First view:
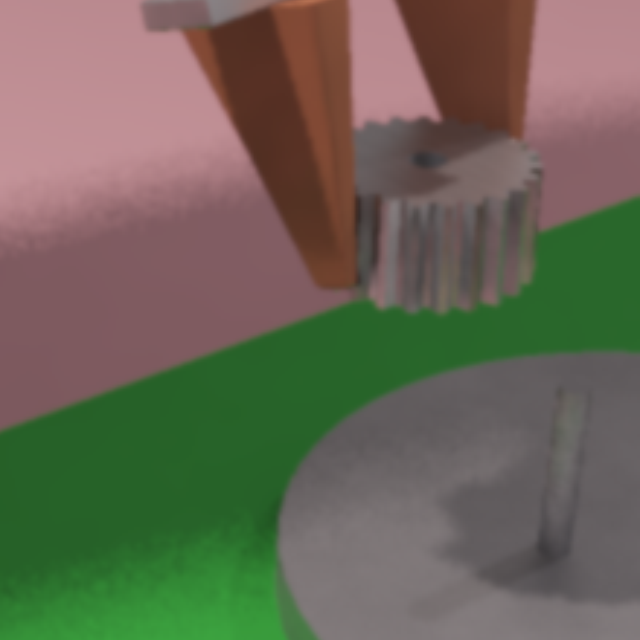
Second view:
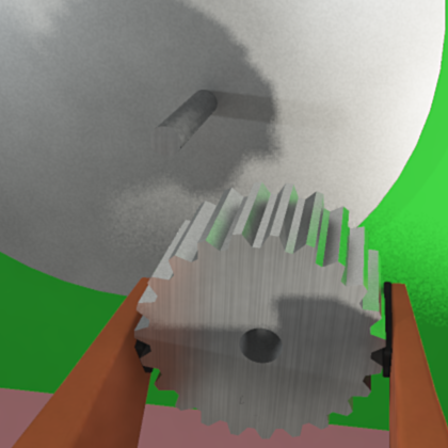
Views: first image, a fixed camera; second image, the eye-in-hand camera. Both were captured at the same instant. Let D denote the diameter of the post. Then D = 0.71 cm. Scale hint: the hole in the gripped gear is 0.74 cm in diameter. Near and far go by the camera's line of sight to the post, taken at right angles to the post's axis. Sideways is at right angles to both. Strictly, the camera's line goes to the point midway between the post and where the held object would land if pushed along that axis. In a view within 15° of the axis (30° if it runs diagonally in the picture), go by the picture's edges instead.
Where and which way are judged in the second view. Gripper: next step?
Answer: Move the gripped gear 34.5 mm to the left and 1.9 mm toward the viewer. Then slide it straight on.
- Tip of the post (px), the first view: (575, 385)
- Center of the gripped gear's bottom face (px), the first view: (421, 262)
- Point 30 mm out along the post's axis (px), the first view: (592, 254)
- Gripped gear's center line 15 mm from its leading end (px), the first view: (426, 192)
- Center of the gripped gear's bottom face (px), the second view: (277, 281)
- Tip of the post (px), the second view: (165, 141)
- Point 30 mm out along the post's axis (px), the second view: (120, 185)
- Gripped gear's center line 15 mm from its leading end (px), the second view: (266, 323)
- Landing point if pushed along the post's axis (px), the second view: (293, 222)
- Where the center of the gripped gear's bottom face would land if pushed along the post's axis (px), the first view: (409, 396)
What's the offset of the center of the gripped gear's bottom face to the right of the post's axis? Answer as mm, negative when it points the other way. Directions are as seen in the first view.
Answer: -32.4
